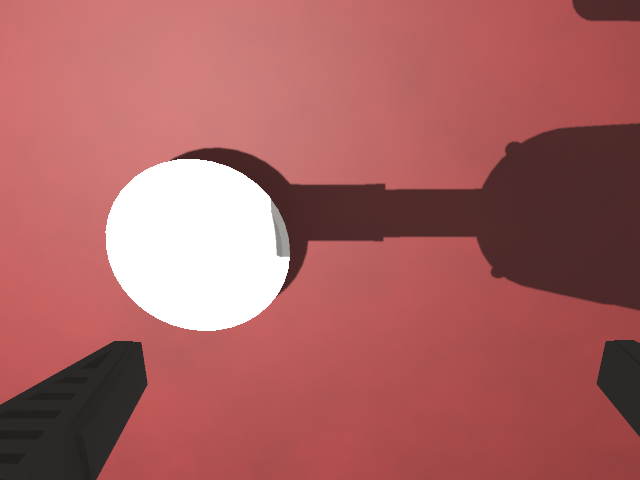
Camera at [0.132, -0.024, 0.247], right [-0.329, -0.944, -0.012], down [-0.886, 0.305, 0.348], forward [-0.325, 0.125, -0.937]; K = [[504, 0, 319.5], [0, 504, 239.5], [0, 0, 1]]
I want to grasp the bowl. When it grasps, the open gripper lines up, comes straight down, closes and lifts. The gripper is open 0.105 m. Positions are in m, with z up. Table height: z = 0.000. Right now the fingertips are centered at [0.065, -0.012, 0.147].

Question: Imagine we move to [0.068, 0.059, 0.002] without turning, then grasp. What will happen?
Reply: It's held firmly, and lifts cleanly.

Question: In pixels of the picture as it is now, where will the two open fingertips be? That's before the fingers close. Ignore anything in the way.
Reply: [113, 233] and [315, 232]

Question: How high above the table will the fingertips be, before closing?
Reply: 0.002 m

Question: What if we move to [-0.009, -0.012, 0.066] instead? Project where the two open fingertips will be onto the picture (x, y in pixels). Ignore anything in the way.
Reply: [284, 392] and [529, 392]

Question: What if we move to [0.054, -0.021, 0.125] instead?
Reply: [218, 339] and [598, 338]
